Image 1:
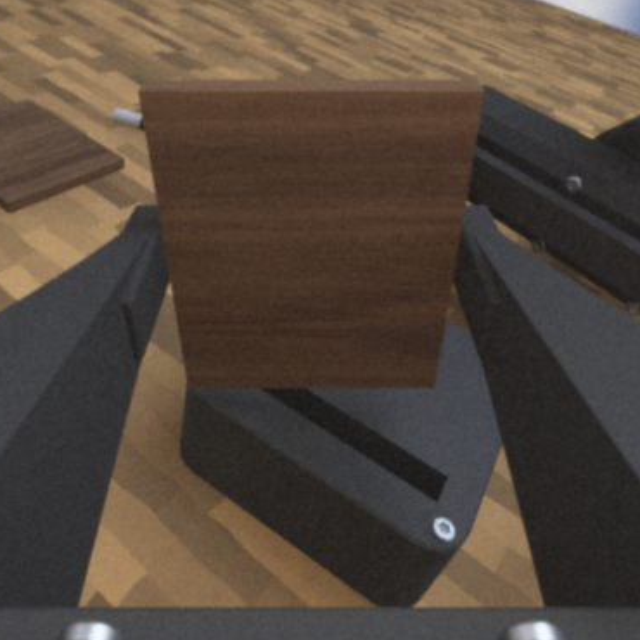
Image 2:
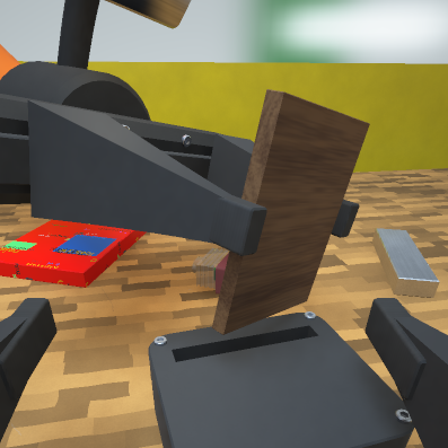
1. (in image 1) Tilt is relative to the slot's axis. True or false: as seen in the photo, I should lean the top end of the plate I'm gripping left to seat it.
False
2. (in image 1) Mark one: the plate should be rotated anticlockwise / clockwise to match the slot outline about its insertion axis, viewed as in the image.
clockwise
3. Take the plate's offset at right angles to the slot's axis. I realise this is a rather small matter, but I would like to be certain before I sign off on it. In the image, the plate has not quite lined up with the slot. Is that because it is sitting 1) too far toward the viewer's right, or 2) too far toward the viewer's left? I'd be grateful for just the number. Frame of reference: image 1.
2
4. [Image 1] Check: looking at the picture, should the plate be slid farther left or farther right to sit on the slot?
Farther right
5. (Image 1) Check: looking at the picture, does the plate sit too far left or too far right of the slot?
Too far left
